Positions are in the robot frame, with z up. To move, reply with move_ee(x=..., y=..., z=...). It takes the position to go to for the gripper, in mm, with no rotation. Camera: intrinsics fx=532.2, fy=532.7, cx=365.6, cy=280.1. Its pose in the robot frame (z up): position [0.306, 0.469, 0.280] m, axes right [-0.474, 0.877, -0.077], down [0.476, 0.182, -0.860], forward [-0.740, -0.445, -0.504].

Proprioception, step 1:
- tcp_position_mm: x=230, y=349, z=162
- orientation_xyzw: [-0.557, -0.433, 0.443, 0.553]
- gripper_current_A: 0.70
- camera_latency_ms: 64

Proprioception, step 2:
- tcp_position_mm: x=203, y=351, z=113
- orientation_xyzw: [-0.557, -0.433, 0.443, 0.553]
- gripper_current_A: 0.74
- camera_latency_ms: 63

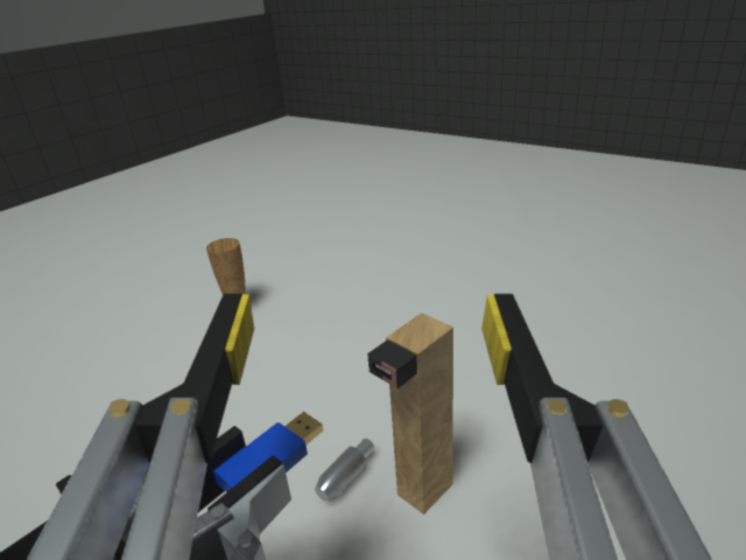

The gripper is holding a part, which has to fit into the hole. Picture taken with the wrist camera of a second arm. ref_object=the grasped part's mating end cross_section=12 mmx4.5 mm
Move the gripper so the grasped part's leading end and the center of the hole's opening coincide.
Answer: move_ee(x=162, y=364, z=113)
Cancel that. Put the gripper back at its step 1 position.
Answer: move_ee(x=230, y=349, z=162)
